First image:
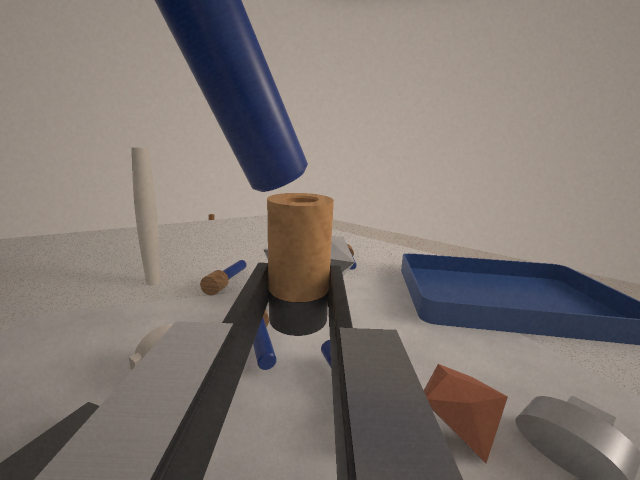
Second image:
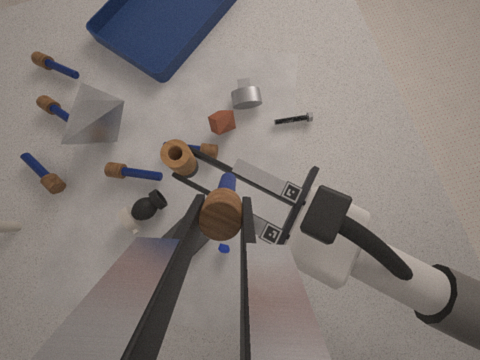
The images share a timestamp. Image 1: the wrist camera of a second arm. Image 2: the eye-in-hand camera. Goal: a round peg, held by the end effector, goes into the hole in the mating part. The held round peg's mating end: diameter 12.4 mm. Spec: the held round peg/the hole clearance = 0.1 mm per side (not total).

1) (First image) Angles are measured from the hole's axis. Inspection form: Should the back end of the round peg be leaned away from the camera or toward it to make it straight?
The back end should be leaned 8° away from the camera.

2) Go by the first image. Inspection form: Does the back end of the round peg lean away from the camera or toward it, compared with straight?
The back end leans 8° toward the camera.

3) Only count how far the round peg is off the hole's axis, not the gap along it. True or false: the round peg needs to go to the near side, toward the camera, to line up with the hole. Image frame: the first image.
False

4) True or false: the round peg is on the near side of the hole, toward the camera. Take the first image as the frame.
True

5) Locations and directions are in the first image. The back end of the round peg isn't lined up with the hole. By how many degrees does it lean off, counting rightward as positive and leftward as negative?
-24°

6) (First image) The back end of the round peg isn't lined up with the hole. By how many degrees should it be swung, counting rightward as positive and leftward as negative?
+24°
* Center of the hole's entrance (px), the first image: [300, 198]
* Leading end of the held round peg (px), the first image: [281, 179]
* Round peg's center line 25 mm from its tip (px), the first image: [219, 43]
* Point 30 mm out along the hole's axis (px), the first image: [302, 115]
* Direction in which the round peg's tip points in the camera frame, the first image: [0.36, 0.82, 0.45]
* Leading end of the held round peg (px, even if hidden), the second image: [228, 179]
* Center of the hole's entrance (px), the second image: [174, 153]
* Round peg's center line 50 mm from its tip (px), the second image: [223, 202]
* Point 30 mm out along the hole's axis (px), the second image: [165, 141]
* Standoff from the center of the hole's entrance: 14.4 mm
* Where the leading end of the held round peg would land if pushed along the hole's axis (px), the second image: [228, 182]
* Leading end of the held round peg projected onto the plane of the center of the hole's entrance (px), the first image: [281, 245]

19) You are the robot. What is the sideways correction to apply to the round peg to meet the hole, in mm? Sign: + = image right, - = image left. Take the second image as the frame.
-47.1 mm

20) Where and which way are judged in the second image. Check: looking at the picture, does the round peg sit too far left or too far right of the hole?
Too far right

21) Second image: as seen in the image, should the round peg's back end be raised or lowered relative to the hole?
it should be raised.
